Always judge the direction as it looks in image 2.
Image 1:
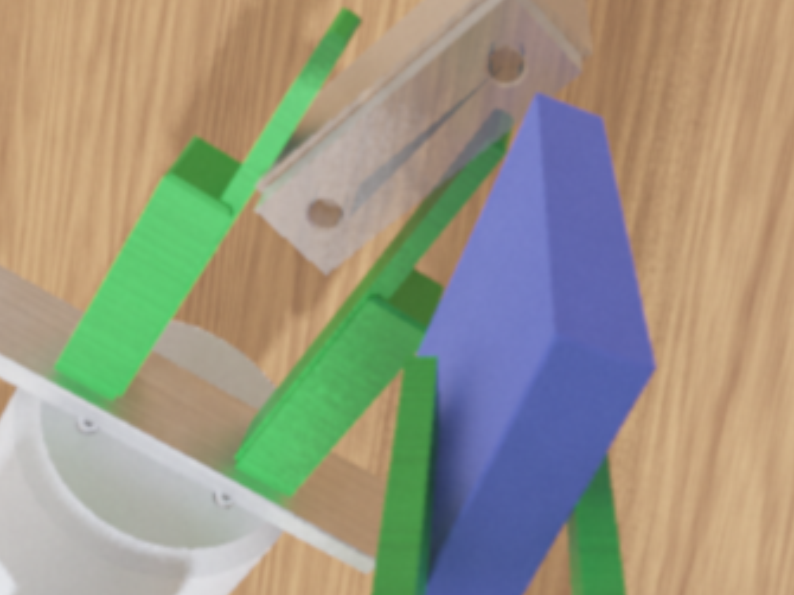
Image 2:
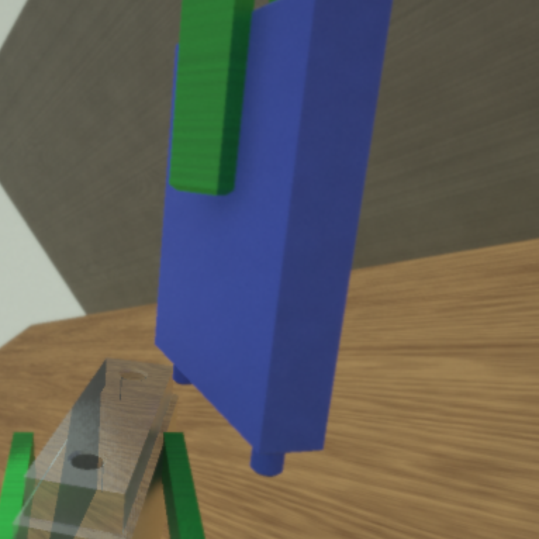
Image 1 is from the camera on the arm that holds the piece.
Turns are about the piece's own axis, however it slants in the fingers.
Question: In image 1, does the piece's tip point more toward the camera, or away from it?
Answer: Away
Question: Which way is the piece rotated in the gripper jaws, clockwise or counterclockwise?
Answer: Clockwise
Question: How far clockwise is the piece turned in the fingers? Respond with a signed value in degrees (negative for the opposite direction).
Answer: 22
